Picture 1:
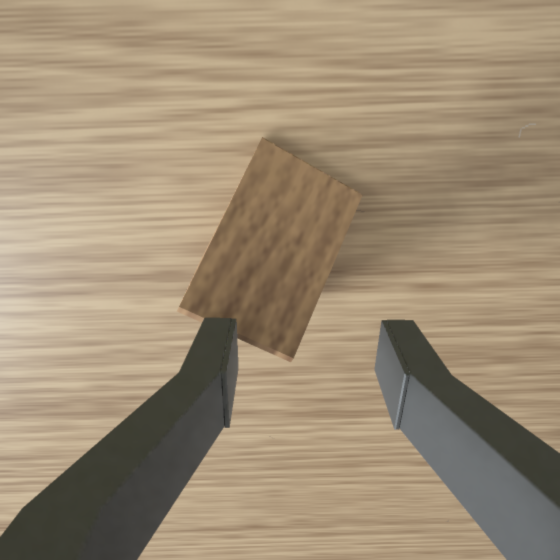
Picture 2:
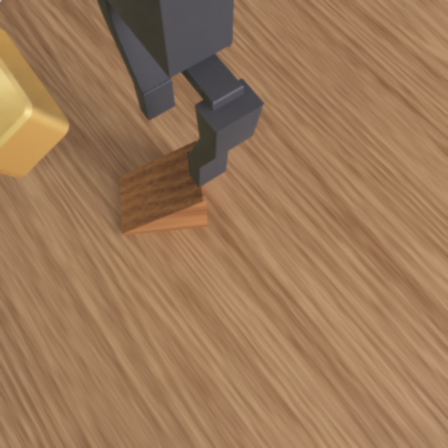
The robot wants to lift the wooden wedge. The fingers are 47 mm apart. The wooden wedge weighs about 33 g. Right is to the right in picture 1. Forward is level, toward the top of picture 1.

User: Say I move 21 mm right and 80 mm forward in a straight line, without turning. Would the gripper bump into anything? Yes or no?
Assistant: No
